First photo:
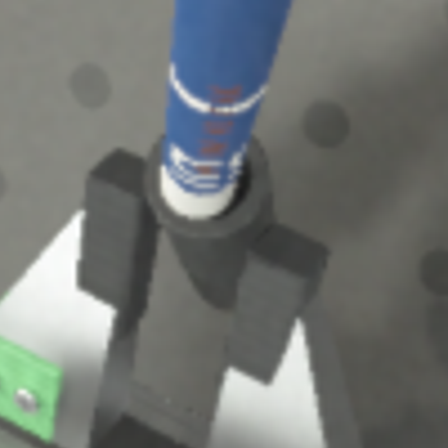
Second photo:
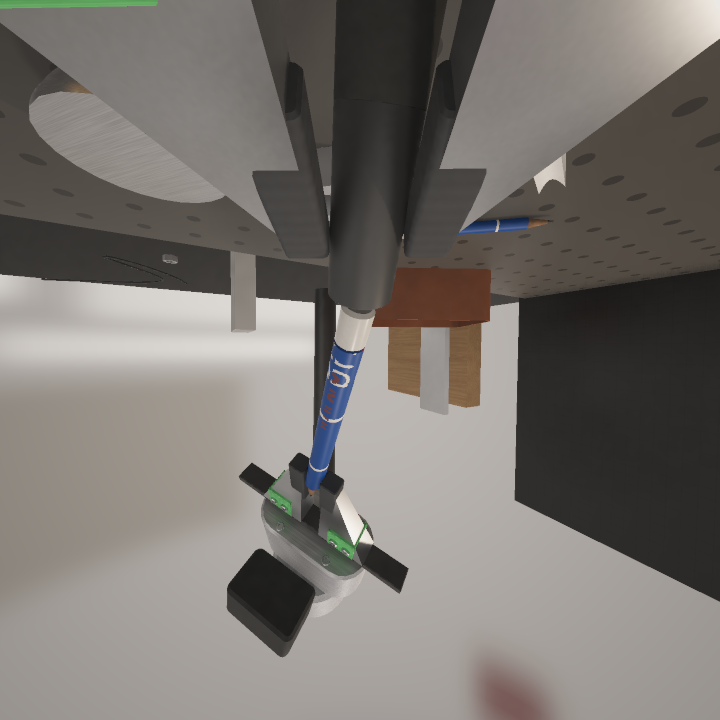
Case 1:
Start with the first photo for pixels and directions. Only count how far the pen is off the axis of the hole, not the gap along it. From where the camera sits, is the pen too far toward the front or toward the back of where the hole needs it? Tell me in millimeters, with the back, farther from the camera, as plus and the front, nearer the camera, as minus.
-1.2 mm

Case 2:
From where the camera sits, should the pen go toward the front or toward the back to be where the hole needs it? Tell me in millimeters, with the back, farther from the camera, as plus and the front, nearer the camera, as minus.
+1.2 mm

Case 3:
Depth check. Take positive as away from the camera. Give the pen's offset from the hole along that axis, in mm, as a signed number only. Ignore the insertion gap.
-1.2

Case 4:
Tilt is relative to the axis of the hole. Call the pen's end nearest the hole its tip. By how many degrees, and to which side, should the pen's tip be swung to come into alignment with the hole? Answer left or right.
7 degrees, right

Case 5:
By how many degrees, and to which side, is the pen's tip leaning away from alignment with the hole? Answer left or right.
7 degrees, left

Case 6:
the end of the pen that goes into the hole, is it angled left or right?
left

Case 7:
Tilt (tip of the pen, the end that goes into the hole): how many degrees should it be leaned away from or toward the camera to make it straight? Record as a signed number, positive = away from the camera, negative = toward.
-3°

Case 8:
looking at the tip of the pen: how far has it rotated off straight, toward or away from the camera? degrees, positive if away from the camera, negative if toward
+3°

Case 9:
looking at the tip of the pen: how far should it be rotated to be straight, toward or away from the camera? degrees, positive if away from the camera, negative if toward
-3°

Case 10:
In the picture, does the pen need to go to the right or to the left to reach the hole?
It needs to go to the right.
